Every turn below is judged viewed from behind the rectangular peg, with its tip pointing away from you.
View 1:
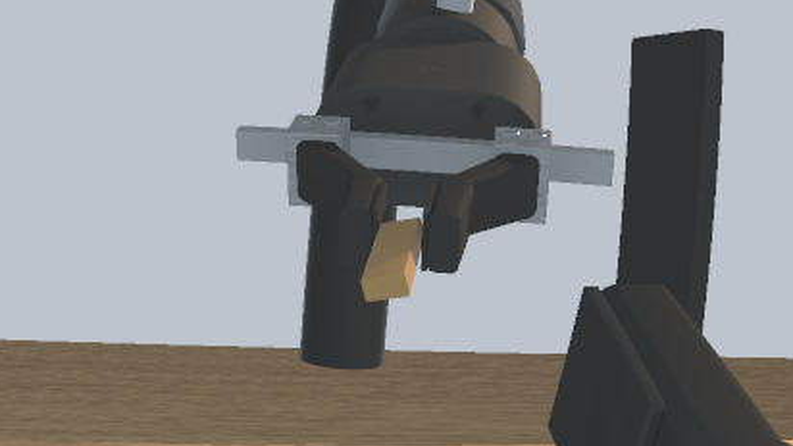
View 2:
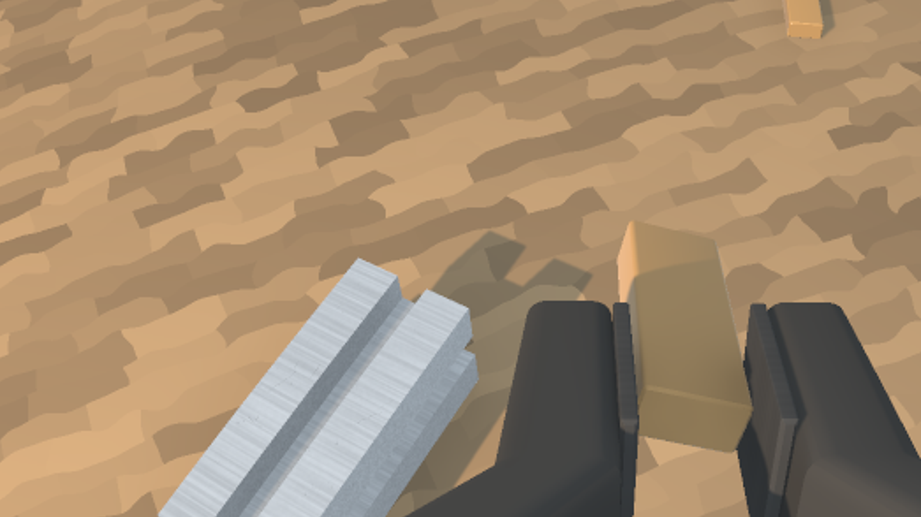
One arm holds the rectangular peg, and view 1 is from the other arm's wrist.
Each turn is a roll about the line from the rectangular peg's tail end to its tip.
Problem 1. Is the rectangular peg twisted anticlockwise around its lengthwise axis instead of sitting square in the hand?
no
